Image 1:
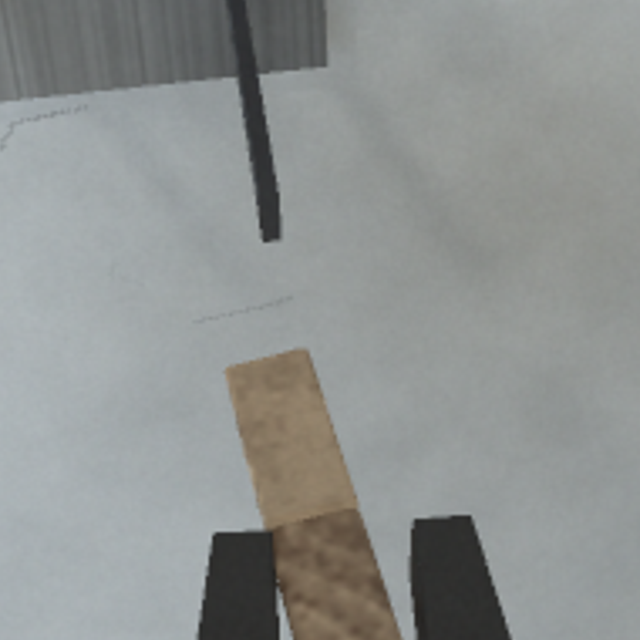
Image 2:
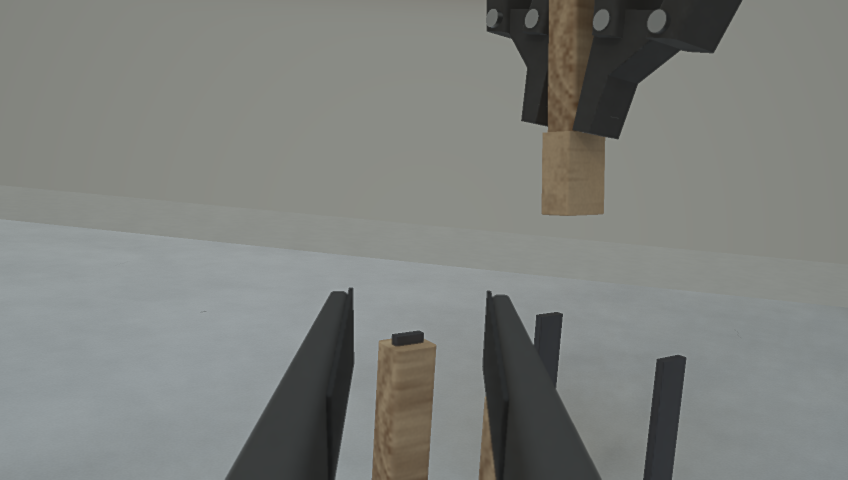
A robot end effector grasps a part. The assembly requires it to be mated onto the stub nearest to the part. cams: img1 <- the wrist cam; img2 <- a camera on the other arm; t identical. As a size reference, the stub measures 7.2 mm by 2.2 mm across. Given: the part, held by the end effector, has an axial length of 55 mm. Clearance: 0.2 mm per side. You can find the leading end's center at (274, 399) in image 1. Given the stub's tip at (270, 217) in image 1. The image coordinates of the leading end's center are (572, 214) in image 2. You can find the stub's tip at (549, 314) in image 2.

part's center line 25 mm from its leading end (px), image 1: (334, 602)

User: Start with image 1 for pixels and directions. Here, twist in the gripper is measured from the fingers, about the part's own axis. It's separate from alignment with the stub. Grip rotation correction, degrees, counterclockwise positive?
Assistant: -5°
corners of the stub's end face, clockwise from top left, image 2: (535, 314), (557, 311), (563, 314), (541, 317)
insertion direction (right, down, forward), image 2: [-0.06, 0.98, 0.17]

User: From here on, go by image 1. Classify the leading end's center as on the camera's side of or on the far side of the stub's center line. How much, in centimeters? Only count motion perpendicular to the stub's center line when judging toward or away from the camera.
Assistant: far side, 0.22 cm

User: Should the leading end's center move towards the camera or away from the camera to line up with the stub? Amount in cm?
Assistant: towards, 0.22 cm

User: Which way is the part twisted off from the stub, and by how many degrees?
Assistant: Counterclockwise, 5°
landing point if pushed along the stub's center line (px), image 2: (563, 315)
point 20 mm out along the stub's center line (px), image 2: (556, 232)
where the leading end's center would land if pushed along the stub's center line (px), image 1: (250, 235)
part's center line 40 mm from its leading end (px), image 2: (575, 41)

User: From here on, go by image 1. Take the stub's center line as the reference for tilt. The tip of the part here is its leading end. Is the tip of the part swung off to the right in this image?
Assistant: No.
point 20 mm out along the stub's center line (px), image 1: (291, 347)

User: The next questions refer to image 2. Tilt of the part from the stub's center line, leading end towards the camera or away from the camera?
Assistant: towards

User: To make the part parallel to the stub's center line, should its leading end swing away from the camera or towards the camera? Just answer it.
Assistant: away
